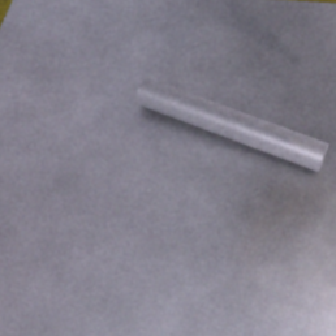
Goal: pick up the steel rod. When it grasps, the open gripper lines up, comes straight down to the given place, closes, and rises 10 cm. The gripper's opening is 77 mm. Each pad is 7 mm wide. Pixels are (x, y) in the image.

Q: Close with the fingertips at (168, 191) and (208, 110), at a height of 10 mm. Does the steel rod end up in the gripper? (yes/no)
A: no
